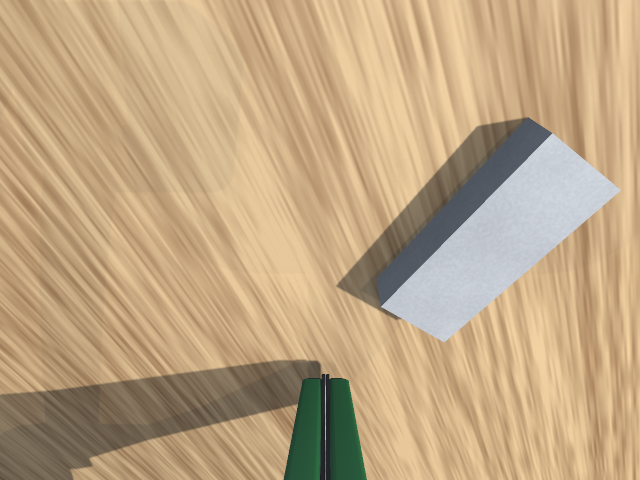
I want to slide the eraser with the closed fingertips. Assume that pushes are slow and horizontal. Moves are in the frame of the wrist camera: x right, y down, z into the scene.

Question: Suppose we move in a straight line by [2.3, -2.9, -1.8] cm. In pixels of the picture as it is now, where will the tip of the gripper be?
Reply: [417, 305]

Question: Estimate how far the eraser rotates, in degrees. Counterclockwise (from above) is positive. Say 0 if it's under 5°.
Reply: 0
